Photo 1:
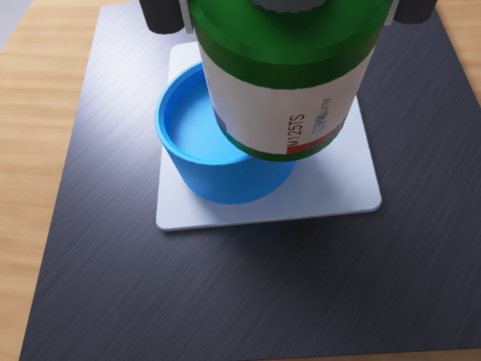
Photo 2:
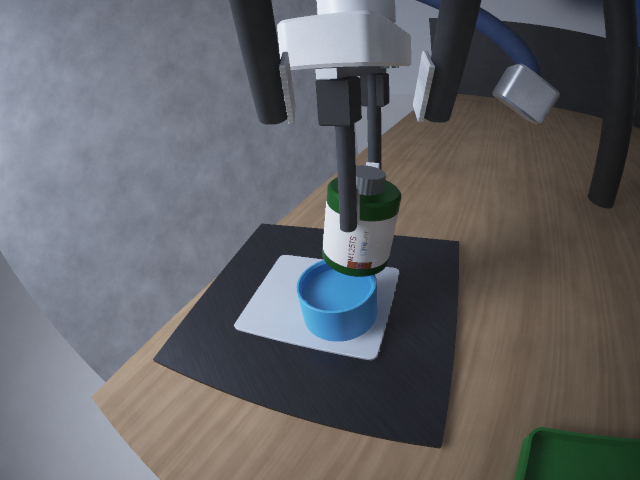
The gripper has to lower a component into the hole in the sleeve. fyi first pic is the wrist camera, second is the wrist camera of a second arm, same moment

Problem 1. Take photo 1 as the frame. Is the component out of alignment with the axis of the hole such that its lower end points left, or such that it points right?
left
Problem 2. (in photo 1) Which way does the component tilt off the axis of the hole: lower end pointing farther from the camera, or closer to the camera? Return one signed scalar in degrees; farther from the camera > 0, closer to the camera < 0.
10
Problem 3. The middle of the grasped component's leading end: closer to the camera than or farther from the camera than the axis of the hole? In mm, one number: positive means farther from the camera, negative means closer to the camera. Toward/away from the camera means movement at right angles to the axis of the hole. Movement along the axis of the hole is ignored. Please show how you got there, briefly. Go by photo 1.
Photo 1: lower end at x=279, y=102, hole at x=223, y=104
Photo 2: lower end at x=355, y=257, hole at x=336, y=282
Let g be the gap along the axis, d the offset away from photo 1's camera, and s the offset to the right in photo 1
s ≈ 23.6 mm
In photo 1 it looks -5.8 mm out along the axis: 0.68 g + 0.73 d - 0.07 s = -5.8
In photo 2 it looks 18.5 mm across the axis (right is positive): -0.96 d + 0.29 s = 18.5
Solving: g = 6.9 mm, d = -12.1 mm
So: -12.1
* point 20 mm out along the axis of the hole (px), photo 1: x=213, y=71
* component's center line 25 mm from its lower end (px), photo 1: x=282, y=64
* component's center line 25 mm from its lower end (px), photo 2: x=358, y=231
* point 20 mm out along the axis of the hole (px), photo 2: x=333, y=263
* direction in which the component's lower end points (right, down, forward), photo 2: [-0.06, 0.83, 0.55]
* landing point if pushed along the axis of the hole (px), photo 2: x=355, y=263
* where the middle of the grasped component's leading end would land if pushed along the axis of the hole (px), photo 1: x=281, y=113
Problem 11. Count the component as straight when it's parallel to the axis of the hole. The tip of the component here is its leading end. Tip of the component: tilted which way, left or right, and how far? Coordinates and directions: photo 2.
11° to the left
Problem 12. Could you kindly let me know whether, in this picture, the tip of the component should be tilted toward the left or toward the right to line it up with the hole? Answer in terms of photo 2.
The tip should be tilted toward the right.
